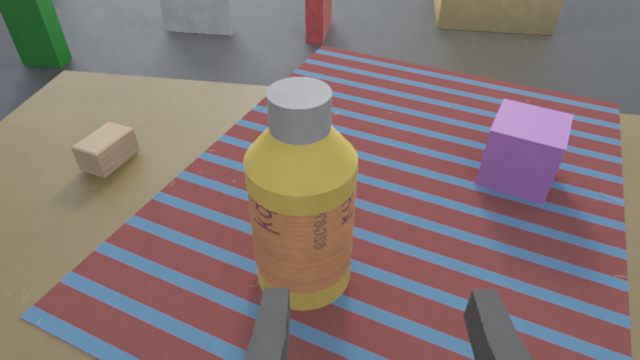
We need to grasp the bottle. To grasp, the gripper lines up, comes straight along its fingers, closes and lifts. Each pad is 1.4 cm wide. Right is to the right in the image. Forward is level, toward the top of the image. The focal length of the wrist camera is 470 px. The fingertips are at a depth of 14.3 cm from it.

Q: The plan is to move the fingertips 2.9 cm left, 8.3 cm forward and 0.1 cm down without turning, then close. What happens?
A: It slips out of the fingers as they lift.
